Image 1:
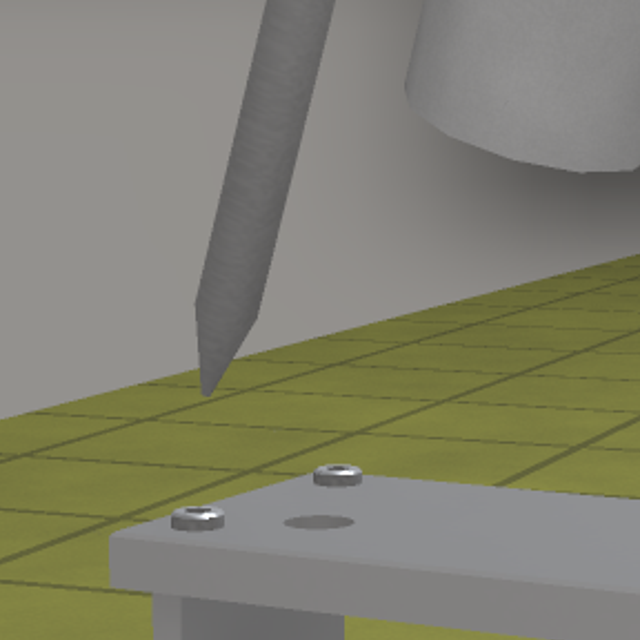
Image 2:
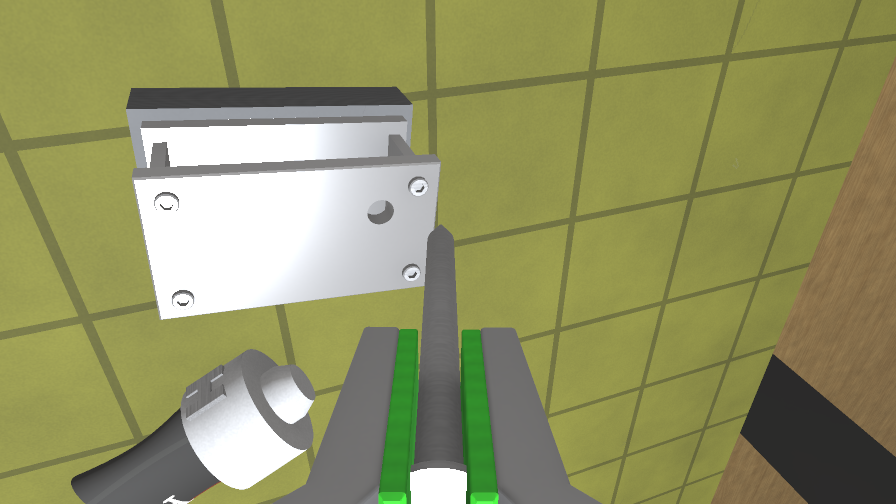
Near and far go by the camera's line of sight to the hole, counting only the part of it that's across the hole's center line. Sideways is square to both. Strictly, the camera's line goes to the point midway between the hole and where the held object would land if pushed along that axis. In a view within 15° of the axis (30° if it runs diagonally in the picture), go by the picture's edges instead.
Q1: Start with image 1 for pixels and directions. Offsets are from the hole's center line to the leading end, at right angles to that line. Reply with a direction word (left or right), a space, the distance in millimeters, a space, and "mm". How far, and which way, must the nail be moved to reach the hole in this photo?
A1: right 10 mm
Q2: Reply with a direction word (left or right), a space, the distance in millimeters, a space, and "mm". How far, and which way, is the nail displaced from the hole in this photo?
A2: left 10 mm
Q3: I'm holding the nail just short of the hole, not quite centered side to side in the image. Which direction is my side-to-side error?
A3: Leftward.
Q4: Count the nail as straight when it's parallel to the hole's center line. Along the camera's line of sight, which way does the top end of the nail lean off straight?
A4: Toward the camera
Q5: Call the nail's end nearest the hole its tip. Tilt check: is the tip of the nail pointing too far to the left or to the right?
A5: left
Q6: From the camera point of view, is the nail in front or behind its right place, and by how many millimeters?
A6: Behind, 5 mm
